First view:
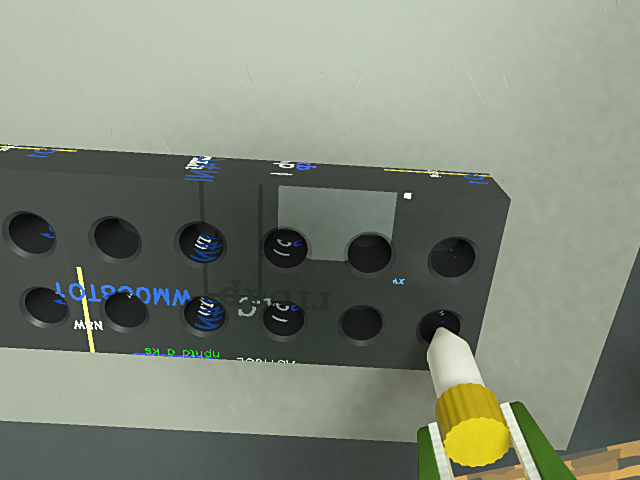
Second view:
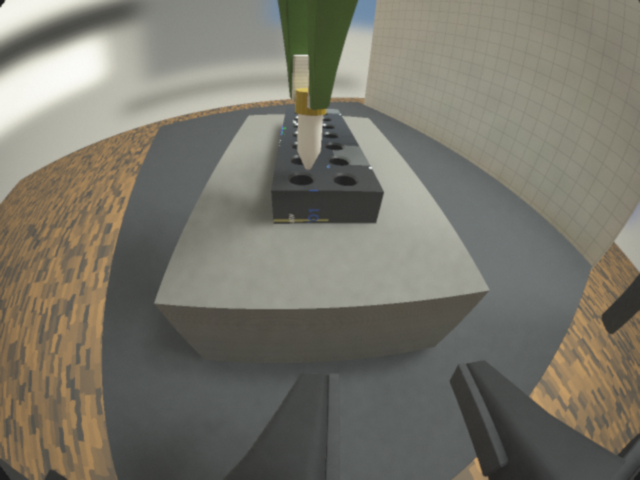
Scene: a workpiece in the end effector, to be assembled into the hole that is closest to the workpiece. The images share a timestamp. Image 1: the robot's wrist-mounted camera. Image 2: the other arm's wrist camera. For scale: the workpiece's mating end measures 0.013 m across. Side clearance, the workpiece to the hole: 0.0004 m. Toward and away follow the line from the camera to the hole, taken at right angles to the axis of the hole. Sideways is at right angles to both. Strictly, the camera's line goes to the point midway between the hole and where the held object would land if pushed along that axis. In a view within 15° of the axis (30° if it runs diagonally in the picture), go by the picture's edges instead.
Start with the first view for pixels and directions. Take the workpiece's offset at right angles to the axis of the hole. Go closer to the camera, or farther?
Farther.

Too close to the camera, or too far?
Too close.
